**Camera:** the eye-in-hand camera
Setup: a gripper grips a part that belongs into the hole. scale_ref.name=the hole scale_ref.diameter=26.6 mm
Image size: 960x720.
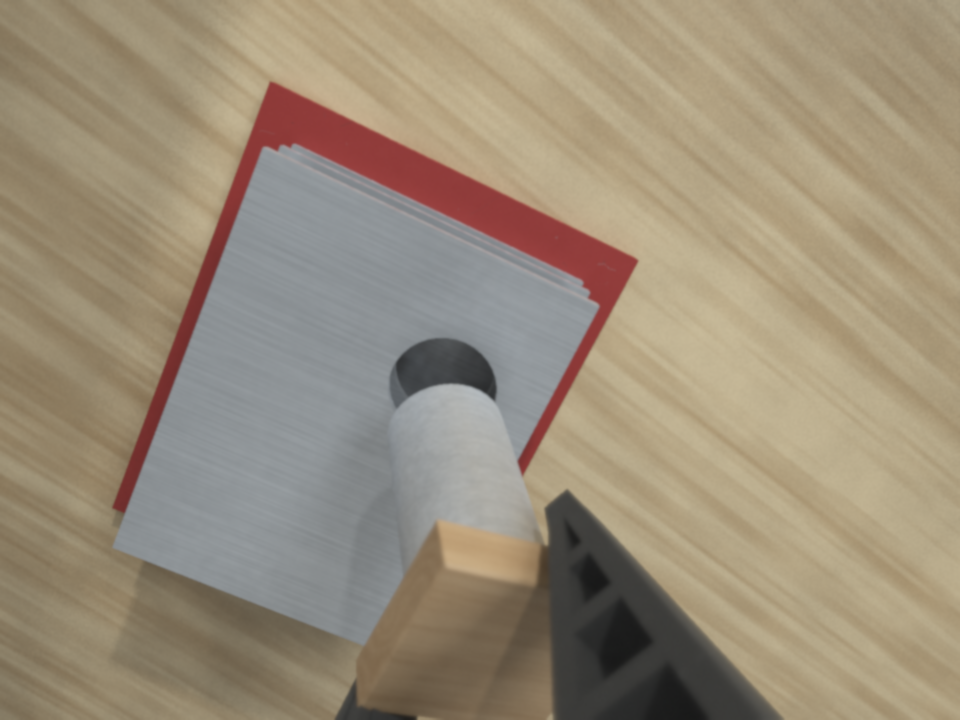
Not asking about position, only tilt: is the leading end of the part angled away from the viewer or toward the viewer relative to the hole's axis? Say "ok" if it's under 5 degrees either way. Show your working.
Leading end at (444, 427)
50 mm back along its center line: (483, 600)
If it were straight, that would be at (432, 543)
The difference has a component of 58.8 px away from the viewer
At about 5.21 px/mm, that's 58.8 / 5.21 = 11.3 mm
Its rear end leans asin(11.3 / 50) = 13° that way, so its leading end points toward the viewer
Answer: Toward
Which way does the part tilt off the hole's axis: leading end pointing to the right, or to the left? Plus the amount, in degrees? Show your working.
Leading end at (444, 427)
50 mm back along its center line: (483, 600)
If it were straight, that would be at (432, 543)
The difference has a component of 59.3 px to the right
At about 5.96 px/mm, that's 59.3 / 5.96 = 9.9 mm
Its rear end leans asin(9.9 / 50) = 11° that way, so its leading end points to the left
Answer: 11 degrees left
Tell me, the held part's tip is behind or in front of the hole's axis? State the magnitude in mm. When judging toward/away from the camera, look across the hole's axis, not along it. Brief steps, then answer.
Leading end at (444, 427), hole at (442, 390)
Gap along the axis ≈ 15.0 mm
Pushed straight in, it lands at (447, 404)
Its miss has a component of 13.6 px away from the viewer
Scale that way ≈ 3.84 px/mm
Offset = 13.6 / 3.84 = 3.5 mm
Answer: 3.5 mm behind
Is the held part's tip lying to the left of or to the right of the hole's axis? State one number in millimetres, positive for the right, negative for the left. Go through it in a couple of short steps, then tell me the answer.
Leading end at (444, 427), hole at (442, 390)
Gap along the axis ≈ 15.0 mm
Pushed straight in, it lands at (447, 404)
Its miss has a component of 6.3 px to the right
Scale that way ≈ 4.09 px/mm
Offset = 6.3 / 4.09 = 1.5 mm
Answer: 1.5
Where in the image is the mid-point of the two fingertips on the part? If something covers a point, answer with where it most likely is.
(480, 592)
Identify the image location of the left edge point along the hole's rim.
(388, 383)
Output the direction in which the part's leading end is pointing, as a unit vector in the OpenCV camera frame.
[-0.17, -0.52, 0.84]
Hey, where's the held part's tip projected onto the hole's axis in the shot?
(439, 412)
